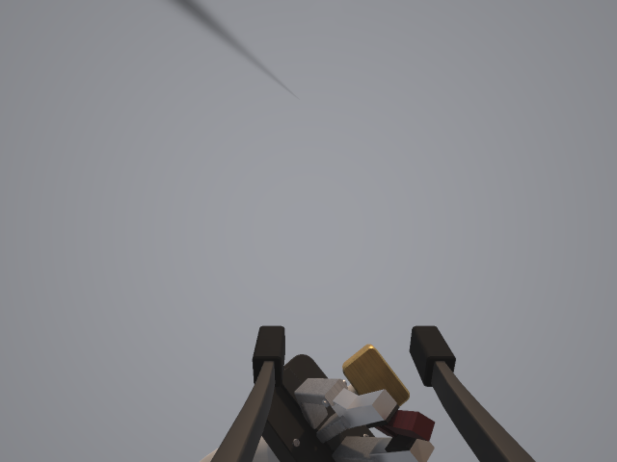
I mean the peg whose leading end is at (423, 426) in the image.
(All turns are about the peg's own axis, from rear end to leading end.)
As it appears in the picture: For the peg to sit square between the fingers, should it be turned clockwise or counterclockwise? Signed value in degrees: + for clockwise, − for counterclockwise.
19

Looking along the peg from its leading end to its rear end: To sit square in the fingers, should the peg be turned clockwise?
yes

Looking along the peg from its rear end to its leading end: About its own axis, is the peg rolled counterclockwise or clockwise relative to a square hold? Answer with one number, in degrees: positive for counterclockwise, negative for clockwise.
-19
